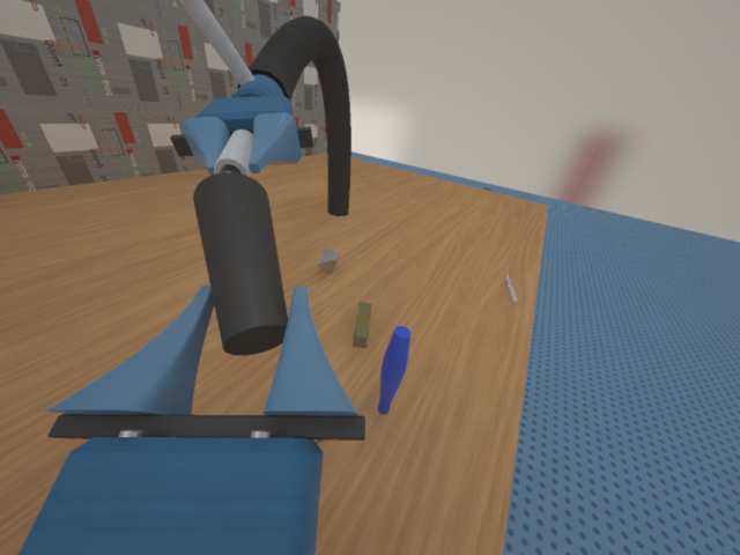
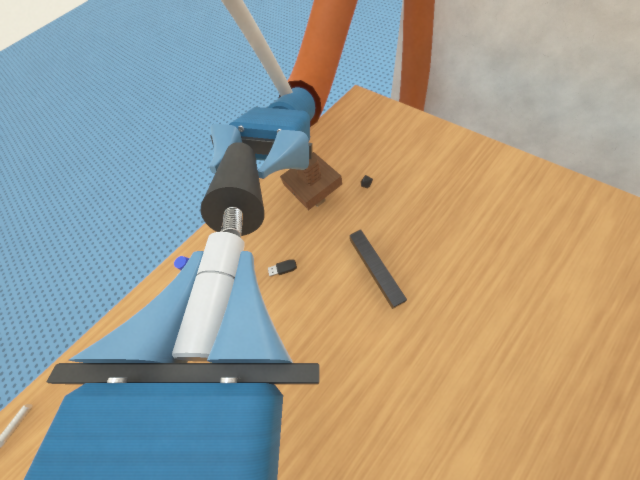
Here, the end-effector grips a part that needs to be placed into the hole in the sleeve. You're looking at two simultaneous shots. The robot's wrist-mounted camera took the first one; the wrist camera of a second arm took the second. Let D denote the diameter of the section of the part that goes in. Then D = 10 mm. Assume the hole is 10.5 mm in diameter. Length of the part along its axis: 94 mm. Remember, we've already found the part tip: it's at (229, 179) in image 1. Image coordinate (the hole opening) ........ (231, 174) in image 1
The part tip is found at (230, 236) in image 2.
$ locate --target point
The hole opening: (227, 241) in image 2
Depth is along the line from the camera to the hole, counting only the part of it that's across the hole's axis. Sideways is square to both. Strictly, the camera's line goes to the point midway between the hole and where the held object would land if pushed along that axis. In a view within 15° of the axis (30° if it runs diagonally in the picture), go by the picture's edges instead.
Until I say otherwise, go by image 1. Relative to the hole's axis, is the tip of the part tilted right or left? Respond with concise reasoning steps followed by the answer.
Tip at (229, 179)
50 mm back along its center line: (241, 249)
If it were straight, that would be at (206, 232)
The difference has a component of 39.9 px right
At about 2.73 px/mm, that's 39.9 / 2.73 = 14.6 mm
Its back end leans asin(14.6 / 50) = 17° that way, so its tip points left
=> left
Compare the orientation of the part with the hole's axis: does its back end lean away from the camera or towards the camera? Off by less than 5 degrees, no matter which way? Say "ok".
ok
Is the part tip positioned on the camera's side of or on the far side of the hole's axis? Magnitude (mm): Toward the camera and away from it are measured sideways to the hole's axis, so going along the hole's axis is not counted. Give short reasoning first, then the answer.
Image 1: tip at (229, 179), hole at (231, 174)
Image 2: tip at (230, 236), hole at (227, 241)
Let g be the gap along the axis, d the offset away from image 1's camera, and s the offset to the right in image 1
s ≈ 0.1 mm
In image 1 it looks 2.9 mm out along the axis: 0.44 g + 0.9 d = 2.9
In image 2 it looks 2.9 mm out along the axis: 0.86 g - 0.23 d - 0.45 s = 2.9
Solving: g = 3.8 mm, d = 1.4 mm
=> 1.4 mm to the far side
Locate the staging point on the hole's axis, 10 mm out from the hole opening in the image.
(227, 182)
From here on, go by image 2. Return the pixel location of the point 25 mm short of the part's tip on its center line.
(234, 207)
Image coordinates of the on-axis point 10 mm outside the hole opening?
(231, 224)
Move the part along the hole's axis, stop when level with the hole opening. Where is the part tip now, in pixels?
(229, 242)
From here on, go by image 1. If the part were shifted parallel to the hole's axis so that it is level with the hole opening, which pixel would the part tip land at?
(230, 176)
